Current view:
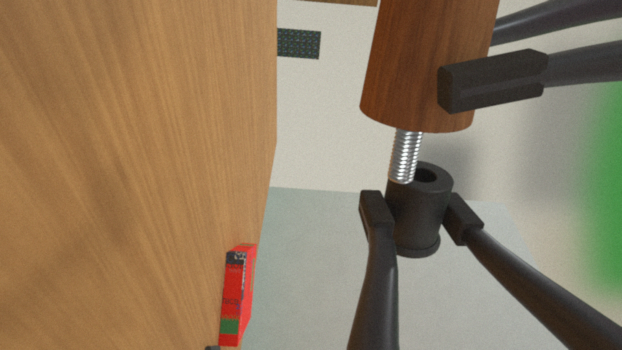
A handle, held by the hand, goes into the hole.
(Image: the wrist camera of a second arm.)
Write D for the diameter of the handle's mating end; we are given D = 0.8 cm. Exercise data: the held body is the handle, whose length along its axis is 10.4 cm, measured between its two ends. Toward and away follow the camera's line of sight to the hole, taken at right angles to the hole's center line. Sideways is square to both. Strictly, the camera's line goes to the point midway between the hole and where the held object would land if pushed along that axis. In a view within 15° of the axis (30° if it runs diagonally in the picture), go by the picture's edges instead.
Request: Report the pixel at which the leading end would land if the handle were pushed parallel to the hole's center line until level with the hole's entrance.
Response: (399, 178)
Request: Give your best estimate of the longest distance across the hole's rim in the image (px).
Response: 31 px
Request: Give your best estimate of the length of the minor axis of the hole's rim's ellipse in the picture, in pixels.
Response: 14 px
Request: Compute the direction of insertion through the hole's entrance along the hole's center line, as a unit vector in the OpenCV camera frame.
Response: [-0.05, 0.86, 0.51]
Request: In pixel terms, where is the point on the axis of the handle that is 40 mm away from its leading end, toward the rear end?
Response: (429, 37)
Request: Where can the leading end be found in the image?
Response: (399, 177)
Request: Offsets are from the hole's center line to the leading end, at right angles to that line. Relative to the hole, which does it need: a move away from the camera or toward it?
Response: away
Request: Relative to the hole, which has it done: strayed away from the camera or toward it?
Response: toward
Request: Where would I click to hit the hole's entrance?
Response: (421, 174)
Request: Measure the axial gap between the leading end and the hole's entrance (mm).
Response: 0 mm
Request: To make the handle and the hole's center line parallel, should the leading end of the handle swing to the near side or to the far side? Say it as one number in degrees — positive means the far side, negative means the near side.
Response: 0
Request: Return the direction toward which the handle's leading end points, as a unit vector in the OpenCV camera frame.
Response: [-0.05, 0.86, 0.51]
